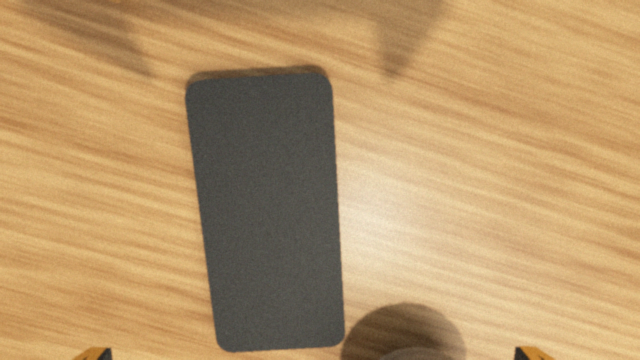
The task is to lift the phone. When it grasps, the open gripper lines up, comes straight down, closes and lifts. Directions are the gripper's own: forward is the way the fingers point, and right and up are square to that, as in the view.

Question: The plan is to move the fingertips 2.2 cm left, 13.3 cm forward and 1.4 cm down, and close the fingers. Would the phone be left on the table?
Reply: No
